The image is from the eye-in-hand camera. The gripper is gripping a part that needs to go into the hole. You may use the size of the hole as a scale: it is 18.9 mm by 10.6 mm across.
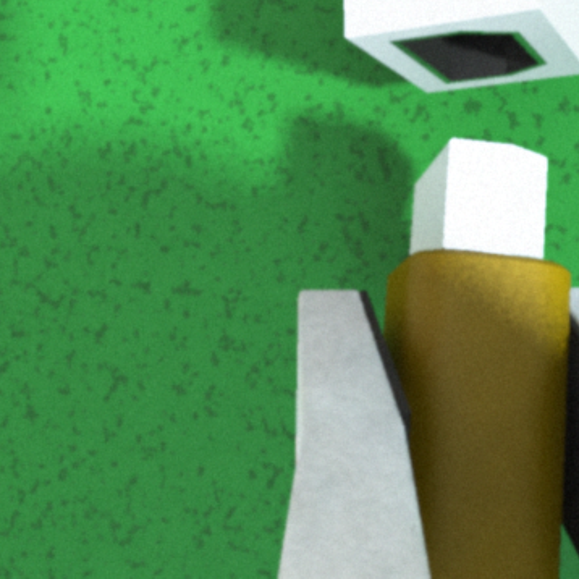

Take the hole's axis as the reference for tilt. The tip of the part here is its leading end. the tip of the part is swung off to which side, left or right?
right
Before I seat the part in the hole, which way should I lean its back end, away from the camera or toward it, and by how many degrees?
Away from the camera, by 7 degrees.
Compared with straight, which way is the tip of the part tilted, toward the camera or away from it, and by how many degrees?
Away from the camera, 7°
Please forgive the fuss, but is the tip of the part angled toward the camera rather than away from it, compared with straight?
No
